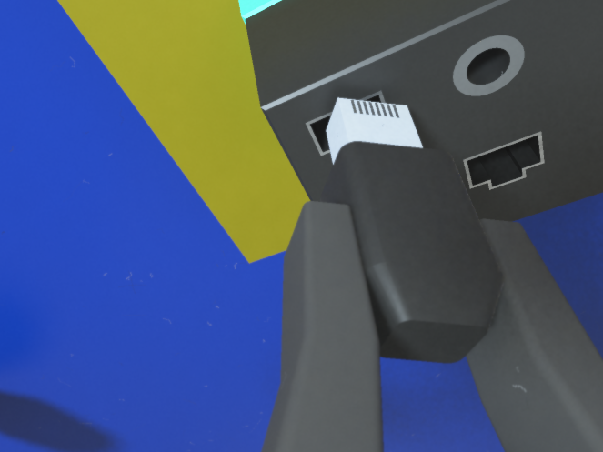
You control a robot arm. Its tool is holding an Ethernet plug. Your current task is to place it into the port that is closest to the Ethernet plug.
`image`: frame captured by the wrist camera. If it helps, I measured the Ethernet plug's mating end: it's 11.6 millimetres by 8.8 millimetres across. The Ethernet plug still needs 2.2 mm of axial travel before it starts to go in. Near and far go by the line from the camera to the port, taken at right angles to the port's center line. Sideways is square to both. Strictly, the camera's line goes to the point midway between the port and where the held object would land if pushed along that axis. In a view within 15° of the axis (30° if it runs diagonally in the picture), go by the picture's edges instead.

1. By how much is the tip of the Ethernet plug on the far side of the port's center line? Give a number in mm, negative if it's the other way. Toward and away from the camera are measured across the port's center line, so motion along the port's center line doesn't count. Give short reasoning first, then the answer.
Tip at (365, 117), port at (349, 124)
Gap along the axis ≈ 2.2 mm
Pushed straight in, it lands at (362, 109)
Its miss has a component of 8.9 px nearer to the camera
Scale that way ≈ 4.56 px/mm
Offset = 8.9 / 4.56 = 2.0 mm
=> -2.0
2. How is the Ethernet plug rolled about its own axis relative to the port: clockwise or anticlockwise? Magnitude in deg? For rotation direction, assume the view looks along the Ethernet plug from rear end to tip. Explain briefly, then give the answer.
Across its tip, its midline runs from (331, 113) to (398, 121)
Matched to the port, that would run from (331, 130) to (400, 104)
So it's rolled about 35° clockwise
=> Clockwise, 35 degrees
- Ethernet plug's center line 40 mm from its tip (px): (423, 318)
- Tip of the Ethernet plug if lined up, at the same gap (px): (352, 132)
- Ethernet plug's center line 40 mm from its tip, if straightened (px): (442, 313)
